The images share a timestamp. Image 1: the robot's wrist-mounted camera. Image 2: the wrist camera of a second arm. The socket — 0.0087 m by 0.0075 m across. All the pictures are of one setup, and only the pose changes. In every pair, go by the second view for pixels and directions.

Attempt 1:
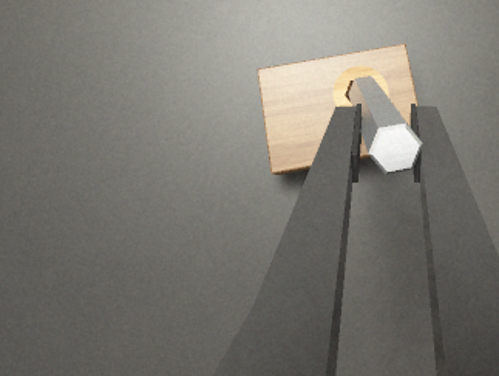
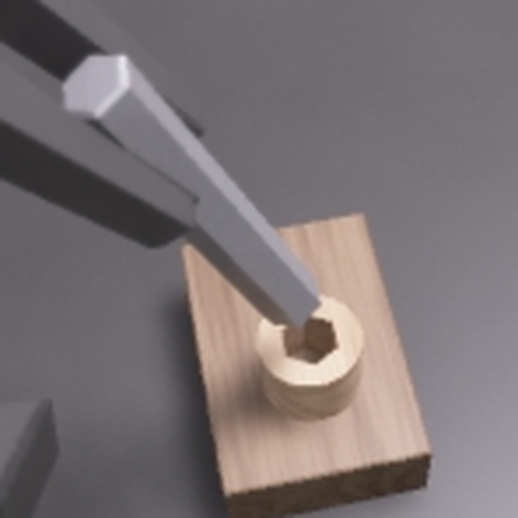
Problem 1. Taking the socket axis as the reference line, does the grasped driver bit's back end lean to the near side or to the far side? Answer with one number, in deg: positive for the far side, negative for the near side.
-5
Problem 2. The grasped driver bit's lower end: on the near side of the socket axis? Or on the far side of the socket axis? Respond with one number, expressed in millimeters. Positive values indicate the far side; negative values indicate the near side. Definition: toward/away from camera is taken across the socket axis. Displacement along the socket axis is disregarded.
-1.1
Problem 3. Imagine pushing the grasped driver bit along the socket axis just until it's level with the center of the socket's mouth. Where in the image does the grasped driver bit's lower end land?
[298, 346]

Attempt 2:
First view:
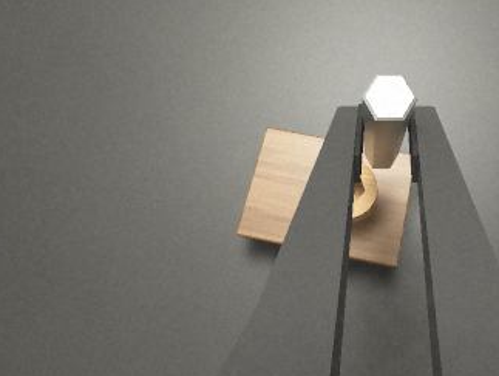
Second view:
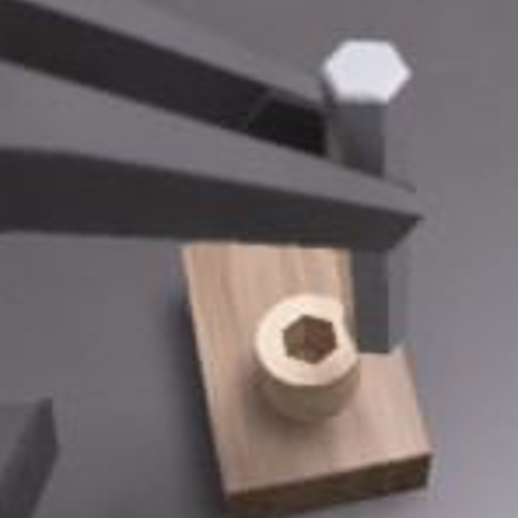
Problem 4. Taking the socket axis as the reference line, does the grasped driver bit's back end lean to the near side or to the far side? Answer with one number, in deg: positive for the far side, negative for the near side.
-3
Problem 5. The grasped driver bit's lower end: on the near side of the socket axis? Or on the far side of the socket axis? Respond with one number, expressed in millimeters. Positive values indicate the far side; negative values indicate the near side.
-5.3
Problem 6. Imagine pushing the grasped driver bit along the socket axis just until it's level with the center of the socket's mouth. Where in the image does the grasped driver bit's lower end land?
[374, 372]
